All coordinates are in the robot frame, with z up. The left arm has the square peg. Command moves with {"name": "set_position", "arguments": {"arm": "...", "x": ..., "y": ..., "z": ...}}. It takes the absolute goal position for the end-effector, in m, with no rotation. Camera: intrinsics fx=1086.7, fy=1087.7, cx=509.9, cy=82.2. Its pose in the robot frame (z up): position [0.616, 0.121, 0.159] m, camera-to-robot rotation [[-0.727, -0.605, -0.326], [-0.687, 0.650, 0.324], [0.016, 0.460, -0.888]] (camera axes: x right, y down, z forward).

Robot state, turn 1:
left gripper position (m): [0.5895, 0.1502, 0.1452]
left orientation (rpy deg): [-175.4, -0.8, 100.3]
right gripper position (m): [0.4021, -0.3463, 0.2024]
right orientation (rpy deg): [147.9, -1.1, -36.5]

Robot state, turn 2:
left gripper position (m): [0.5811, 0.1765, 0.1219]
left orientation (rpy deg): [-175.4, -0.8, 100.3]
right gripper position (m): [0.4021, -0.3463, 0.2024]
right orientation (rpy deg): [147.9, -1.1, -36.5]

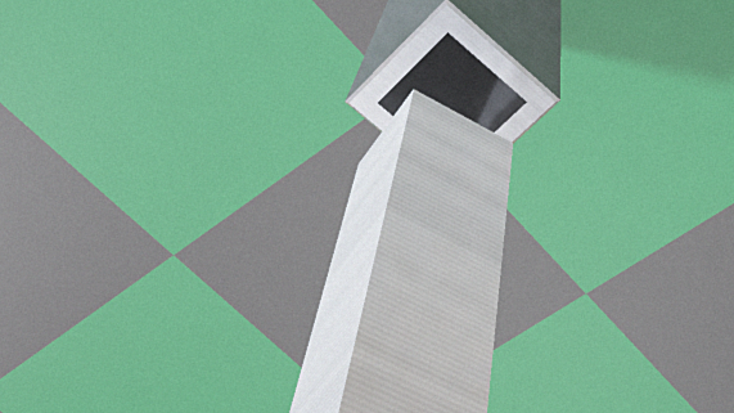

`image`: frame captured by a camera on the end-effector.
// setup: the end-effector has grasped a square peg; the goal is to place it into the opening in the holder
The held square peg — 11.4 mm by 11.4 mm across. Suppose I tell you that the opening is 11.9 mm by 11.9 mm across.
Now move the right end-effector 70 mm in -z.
{"name": "set_position", "arguments": {"arm": "right", "x": 0.4021, "y": -0.3463, "z": 0.1324}}

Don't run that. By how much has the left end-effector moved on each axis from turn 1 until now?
[-0.0084, 0.0263, -0.0233]

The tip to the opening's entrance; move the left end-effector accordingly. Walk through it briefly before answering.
Now at [0.5811, 0.1765, 0.1219]
Move by [-0.0017, 0.0000, -0.0122]
x: 0.5811 - 0.0017 = 0.5794
y: 0.1765 + 0.0000 = 0.1765
z: 0.1219 - 0.0122 = 0.1097
=> {"name": "set_position", "arguments": {"arm": "left", "x": 0.5794, "y": 0.1765, "z": 0.1097}}

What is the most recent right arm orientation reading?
[147.9, -1.1, -36.5]
